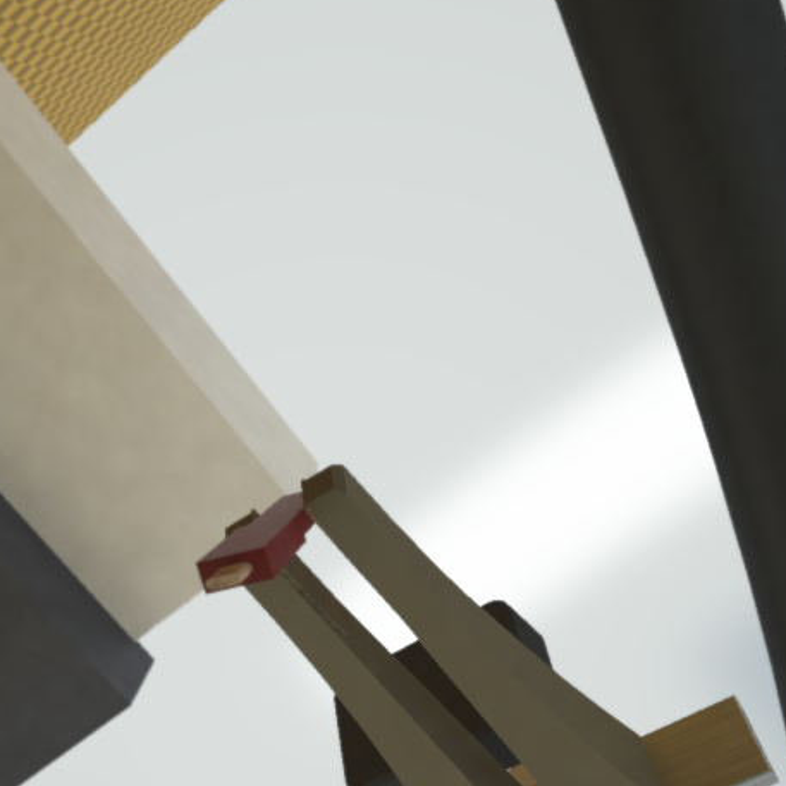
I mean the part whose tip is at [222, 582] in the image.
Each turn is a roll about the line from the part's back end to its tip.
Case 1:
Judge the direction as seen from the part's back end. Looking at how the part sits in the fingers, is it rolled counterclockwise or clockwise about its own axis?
Counterclockwise

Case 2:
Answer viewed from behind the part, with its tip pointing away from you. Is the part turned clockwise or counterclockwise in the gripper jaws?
Counterclockwise
